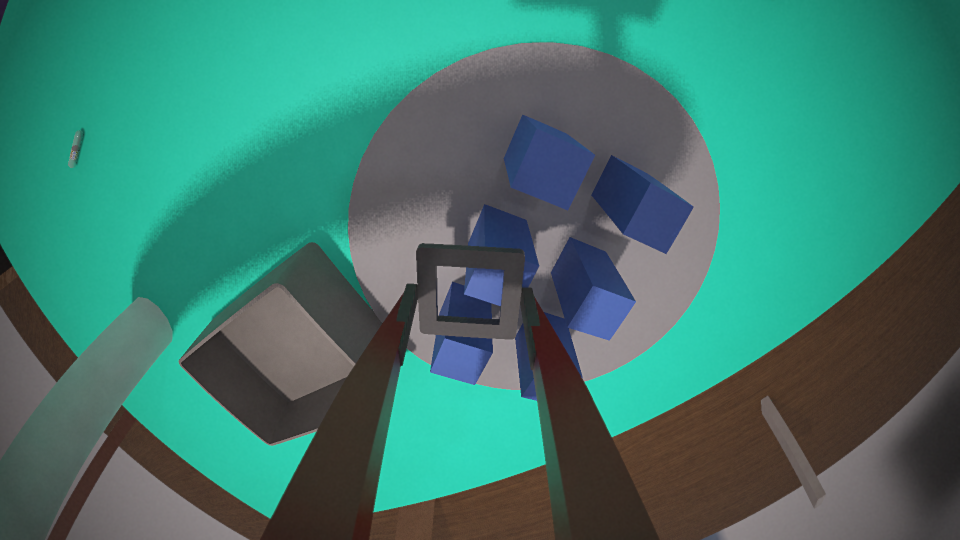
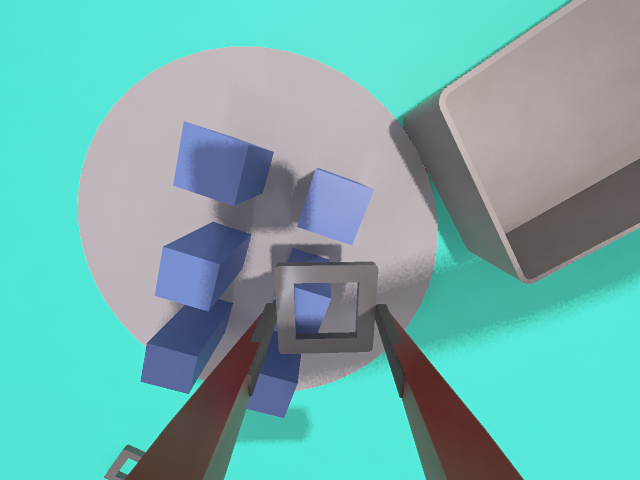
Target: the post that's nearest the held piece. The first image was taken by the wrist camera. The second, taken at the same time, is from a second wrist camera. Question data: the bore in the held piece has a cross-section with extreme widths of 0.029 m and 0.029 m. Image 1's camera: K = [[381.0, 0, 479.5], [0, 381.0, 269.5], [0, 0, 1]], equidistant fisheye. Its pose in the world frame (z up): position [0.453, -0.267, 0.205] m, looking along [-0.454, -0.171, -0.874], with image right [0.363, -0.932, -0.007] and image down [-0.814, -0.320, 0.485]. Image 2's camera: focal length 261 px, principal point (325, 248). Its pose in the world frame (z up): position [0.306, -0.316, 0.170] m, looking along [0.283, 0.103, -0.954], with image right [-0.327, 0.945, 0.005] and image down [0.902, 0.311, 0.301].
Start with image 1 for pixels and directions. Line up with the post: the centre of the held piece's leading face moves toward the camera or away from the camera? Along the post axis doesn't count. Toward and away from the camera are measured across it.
Toward
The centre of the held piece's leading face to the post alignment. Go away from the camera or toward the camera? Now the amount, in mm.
Toward, 4.2 mm
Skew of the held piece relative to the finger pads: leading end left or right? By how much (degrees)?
Right, 3°
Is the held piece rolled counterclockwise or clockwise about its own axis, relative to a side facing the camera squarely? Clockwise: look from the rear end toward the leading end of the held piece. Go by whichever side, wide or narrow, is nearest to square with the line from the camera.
Counterclockwise
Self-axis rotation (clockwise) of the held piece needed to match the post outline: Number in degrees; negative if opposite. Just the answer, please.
19
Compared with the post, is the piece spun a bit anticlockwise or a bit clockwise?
anticlockwise
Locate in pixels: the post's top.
(501, 280)
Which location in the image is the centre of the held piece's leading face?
(469, 291)
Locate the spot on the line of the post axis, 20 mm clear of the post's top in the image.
(503, 305)
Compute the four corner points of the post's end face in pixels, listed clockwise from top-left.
(484, 246), (539, 266), (515, 311), (463, 294)
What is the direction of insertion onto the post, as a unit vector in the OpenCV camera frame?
[0.01, -0.49, 0.87]
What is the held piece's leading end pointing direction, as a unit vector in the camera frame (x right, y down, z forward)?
[0.05, -0.48, 0.87]
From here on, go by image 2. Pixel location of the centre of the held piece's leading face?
(326, 306)
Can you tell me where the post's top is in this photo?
(297, 313)
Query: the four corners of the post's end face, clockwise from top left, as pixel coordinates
(279, 282), (331, 298), (314, 341), (264, 327)
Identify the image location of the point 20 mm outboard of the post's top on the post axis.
(292, 339)
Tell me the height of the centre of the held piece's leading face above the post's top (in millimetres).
2.2 mm
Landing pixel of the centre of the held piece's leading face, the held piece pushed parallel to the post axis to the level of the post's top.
(326, 304)
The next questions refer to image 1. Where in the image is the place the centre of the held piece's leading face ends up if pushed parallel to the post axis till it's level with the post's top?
(469, 288)
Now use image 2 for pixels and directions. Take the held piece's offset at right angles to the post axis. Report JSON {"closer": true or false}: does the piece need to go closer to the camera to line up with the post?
{"closer": false}
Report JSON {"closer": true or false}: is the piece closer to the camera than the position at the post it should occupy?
{"closer": true}
